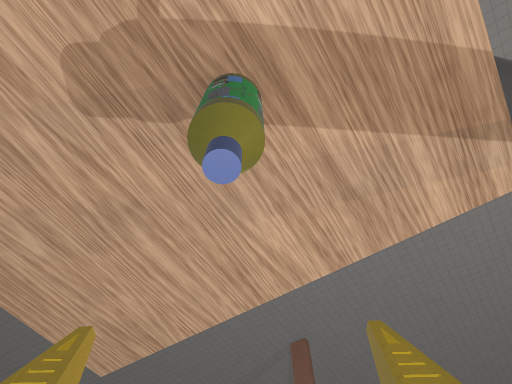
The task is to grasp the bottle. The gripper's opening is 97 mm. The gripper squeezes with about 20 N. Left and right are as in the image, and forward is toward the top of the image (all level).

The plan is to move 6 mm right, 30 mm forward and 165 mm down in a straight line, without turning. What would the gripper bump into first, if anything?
Nothing
